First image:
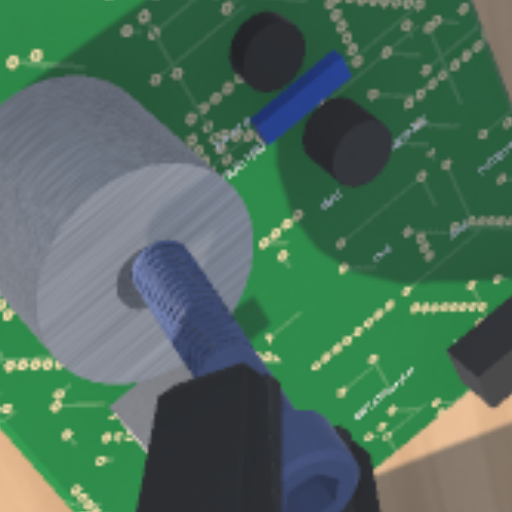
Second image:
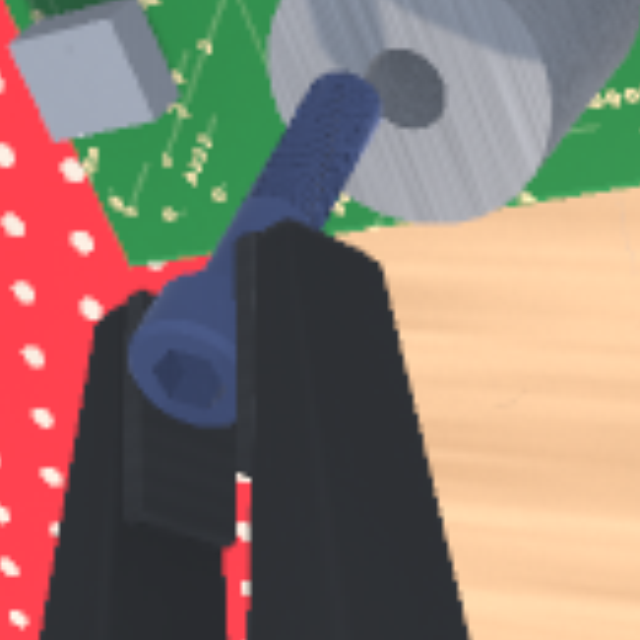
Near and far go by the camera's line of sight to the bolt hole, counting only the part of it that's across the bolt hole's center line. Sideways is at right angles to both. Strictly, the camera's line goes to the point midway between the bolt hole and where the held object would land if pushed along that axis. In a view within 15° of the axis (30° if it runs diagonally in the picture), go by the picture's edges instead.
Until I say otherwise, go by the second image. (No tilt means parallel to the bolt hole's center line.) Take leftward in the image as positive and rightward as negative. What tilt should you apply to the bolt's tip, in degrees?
-8.7°
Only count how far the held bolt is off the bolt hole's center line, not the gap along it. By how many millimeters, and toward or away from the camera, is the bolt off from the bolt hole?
1.7 mm away from the camera.
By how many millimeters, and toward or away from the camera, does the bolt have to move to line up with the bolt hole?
1.7 mm toward the camera.
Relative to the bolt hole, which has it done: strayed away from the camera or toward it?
away
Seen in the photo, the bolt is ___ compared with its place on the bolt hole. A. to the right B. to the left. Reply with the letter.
B
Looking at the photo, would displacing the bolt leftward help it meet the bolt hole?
No
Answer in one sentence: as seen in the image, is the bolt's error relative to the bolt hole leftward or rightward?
Its error is leftward.
